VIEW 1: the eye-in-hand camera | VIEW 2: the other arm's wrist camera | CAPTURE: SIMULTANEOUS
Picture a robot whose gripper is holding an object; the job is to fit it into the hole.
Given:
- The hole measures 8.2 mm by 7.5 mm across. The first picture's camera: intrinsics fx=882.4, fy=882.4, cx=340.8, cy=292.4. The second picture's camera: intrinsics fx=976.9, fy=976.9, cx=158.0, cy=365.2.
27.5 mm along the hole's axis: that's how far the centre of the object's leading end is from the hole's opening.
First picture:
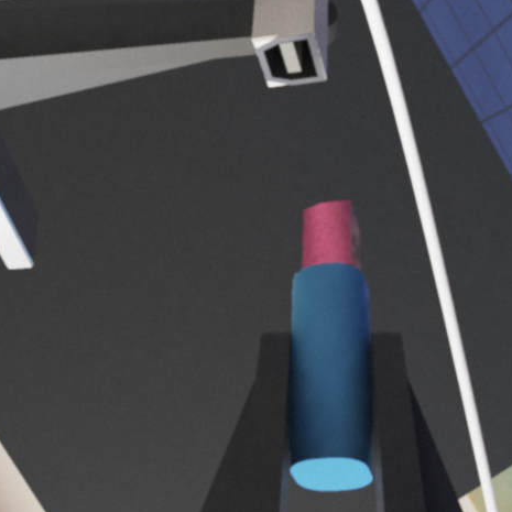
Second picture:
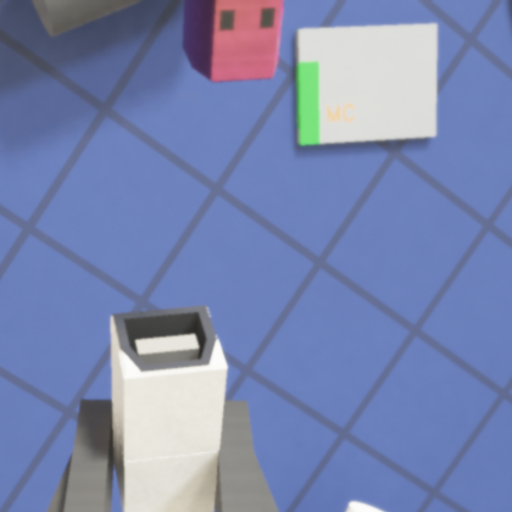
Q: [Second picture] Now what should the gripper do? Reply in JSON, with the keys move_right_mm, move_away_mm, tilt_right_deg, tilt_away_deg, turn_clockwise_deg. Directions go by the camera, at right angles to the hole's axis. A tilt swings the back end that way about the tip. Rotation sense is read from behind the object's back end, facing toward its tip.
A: {"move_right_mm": -4.9, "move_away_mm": -7.0, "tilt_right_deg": 0, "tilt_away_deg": -1, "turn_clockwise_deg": 0}
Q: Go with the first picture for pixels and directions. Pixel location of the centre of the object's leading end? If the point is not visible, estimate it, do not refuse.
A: [331, 217]
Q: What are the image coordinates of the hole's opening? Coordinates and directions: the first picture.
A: [290, 61]
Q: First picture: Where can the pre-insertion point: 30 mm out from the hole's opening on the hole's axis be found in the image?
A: [283, 208]
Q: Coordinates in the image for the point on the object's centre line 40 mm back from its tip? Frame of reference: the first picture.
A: [331, 471]
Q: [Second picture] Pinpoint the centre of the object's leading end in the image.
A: [232, 63]
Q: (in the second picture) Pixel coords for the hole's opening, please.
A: [167, 338]
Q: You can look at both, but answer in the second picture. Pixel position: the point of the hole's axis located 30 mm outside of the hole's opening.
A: [176, 71]
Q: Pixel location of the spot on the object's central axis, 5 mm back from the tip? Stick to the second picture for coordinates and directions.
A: [236, 10]
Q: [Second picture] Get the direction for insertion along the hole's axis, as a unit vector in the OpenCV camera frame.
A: [-0.02, 0.74, 0.68]
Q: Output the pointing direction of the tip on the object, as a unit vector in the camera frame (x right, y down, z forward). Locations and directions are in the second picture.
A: [-0.02, 0.74, 0.67]
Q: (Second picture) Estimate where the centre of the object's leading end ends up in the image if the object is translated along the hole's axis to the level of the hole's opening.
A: [215, 299]
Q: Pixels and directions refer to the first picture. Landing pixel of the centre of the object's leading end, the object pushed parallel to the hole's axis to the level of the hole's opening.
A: [332, 84]
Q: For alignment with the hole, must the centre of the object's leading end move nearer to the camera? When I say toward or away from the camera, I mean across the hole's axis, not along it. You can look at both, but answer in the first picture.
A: Yes
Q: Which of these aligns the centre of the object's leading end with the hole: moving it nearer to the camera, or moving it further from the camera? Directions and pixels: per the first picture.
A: Nearer
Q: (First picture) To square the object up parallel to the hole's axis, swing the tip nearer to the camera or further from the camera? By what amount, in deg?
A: 0°
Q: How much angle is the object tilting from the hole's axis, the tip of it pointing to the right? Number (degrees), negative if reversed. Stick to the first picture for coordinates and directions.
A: -1
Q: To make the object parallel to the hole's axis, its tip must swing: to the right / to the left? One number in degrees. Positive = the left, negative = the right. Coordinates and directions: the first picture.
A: -1
